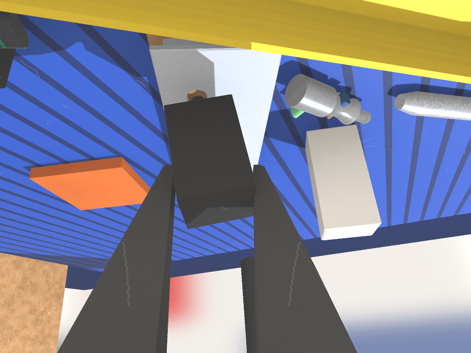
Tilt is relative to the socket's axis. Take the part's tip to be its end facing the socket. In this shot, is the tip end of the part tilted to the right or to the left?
It's tilted to the left.

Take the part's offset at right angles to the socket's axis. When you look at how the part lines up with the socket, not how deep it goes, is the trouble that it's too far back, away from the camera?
No

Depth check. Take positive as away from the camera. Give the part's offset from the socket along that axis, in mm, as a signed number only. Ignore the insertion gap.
-4.2

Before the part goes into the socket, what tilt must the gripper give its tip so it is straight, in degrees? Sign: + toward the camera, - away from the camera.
+4°

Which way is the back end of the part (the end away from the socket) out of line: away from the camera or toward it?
Toward it

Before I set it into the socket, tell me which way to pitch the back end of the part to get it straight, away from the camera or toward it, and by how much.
Away from the camera by 4°
